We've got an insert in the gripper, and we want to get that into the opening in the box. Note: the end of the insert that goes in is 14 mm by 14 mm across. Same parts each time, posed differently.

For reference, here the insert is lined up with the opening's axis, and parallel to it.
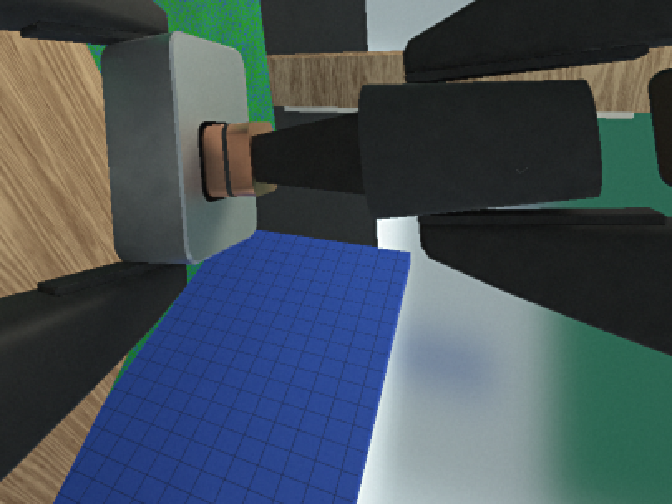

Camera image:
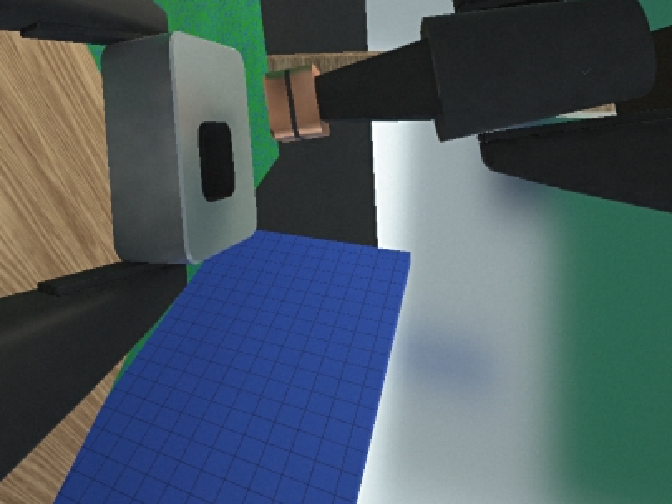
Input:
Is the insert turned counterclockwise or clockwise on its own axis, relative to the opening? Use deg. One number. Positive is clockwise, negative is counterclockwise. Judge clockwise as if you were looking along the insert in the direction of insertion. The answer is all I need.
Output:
2

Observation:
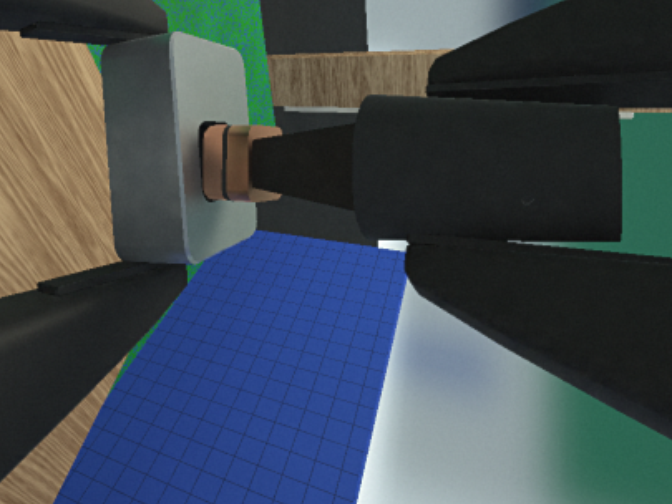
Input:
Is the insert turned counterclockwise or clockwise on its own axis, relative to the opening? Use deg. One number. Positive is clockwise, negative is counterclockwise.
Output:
3

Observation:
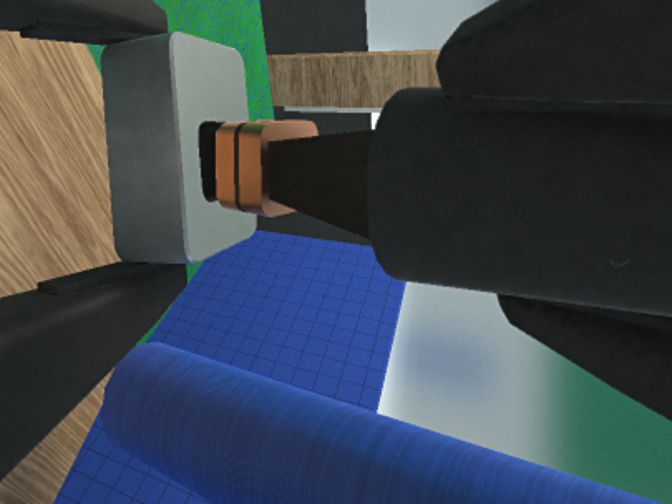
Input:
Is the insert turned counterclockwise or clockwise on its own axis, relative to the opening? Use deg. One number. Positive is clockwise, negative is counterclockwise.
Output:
-2
